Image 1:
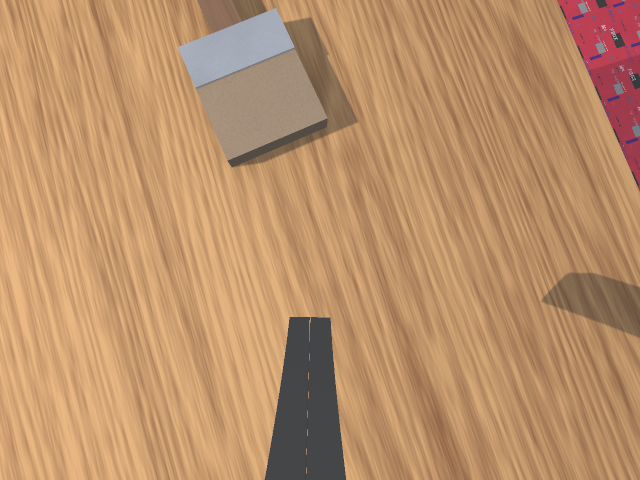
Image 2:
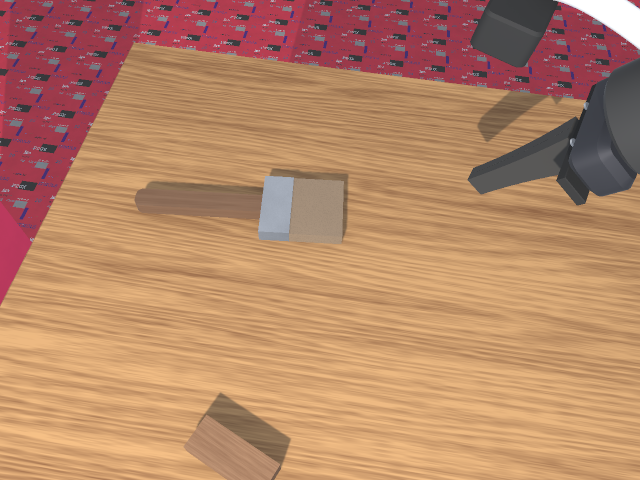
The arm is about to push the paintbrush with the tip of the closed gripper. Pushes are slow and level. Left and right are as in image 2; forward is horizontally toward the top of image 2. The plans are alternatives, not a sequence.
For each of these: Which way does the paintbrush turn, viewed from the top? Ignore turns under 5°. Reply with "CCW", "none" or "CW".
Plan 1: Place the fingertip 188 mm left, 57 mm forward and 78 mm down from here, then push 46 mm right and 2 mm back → CW
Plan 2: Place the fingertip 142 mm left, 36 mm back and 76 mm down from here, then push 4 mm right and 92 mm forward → CCW
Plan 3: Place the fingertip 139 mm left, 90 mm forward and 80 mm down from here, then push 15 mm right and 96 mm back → CW
